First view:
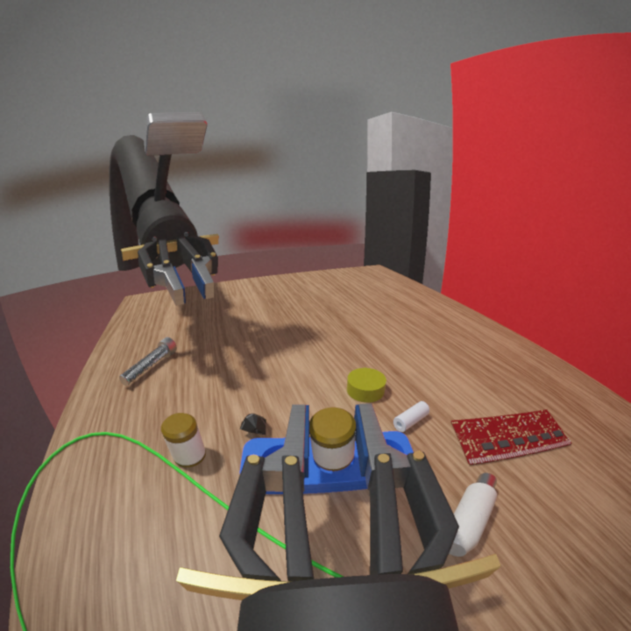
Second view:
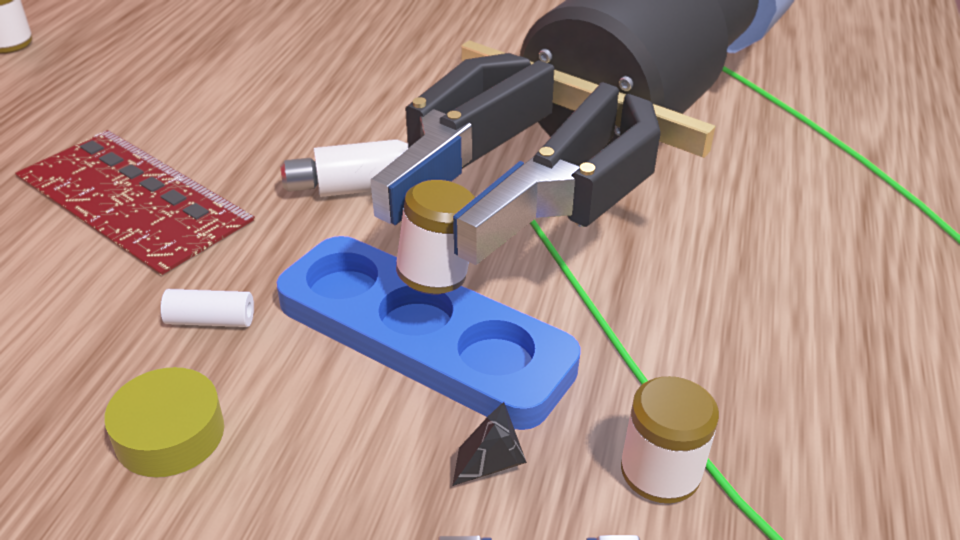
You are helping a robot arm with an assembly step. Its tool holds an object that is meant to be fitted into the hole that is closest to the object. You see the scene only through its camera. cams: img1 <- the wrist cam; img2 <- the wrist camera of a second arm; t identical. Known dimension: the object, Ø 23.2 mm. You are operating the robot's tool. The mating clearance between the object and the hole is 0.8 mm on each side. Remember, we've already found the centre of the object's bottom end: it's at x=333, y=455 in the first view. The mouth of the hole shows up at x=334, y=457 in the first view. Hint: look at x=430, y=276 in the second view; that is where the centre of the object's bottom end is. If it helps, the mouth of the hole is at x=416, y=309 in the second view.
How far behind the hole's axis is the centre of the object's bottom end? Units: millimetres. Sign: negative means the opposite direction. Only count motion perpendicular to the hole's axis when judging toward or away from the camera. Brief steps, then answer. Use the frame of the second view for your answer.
The second view: leading end at x=430, y=276, hole at x=416, y=309
The first view: leading end at x=333, y=455, hole at x=334, y=457
Let g be the gap along the axis, d the offset away from the second view's camera, and s the offset to the right in the second view
s ≈ 5.1 mm
In the second view it looks 10.7 mm out along the axis: 0.73 g + 0.68 d - 0.01 s = 10.7
In the first view it looks 1.4 mm out along the axis: 0.64 g - 0.54 d - 0.55 s = 1.4
Solving: g = 10.4 mm, d = 4.6 mm
Answer: +4.6
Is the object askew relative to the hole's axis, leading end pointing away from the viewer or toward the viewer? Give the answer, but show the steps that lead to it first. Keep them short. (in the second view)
Leading end at x=430, y=276
30 mm back along its center line: x=442, y=199
If it were straight, that would be at x=428, y=202
The difference has a component of 3.7 px away from the viewer
At about 1.91 px/mm, that's 3.7 / 1.91 = 1.9 mm
Its back end leans asin(1.9 / 30) = 4° that way, so its leading end points toward the viewer
Answer: toward
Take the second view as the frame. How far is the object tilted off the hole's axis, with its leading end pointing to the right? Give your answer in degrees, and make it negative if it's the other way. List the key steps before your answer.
Leading end at x=430, y=276
30 mm back along its center line: x=442, y=199
If it were straight, that would be at x=428, y=202
The difference has a component of 14.2 px to the right
At about 3.23 px/mm, that's 14.2 / 3.23 = 4.4 mm
Its back end leans asin(4.4 / 30) = 8° that way, so its leading end points to the left
Answer: -8
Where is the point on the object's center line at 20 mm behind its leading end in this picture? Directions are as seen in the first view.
x=332, y=435
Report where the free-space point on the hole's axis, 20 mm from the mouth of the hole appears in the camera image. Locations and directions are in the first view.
x=335, y=435
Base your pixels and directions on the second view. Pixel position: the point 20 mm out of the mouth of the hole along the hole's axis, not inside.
x=414, y=263
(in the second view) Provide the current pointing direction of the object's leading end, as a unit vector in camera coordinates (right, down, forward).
[-0.16, 0.80, 0.58]
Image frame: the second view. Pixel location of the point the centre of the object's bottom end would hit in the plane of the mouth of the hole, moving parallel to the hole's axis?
x=430, y=299
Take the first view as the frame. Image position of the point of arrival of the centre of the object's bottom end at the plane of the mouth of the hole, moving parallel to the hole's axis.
x=332, y=466
